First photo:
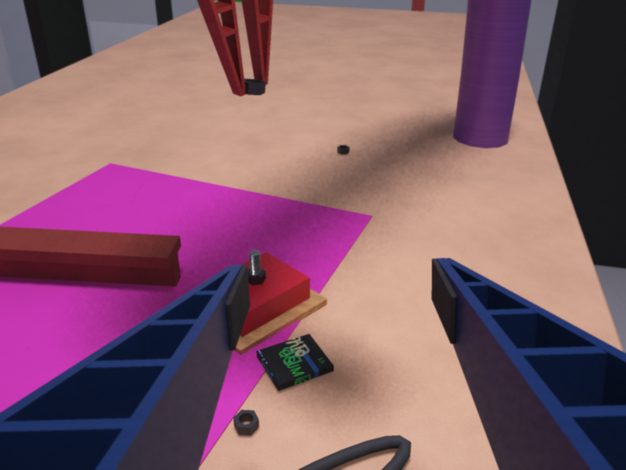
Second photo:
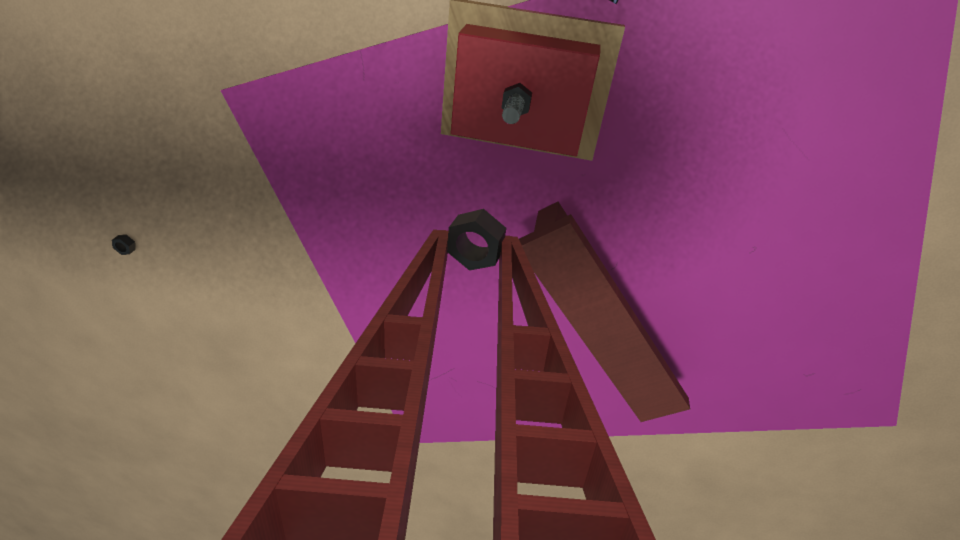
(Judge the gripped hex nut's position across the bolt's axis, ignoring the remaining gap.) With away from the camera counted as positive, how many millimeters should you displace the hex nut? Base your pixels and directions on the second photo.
11.9 mm
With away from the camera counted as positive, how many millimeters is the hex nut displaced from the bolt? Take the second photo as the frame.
-11.9 mm
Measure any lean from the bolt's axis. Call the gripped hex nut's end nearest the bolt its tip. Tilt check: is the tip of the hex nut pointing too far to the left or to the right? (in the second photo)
right
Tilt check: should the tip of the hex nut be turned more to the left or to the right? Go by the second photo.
left
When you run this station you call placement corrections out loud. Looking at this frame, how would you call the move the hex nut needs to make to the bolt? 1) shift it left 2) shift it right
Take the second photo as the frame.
1
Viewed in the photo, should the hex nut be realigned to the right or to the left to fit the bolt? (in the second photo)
Left
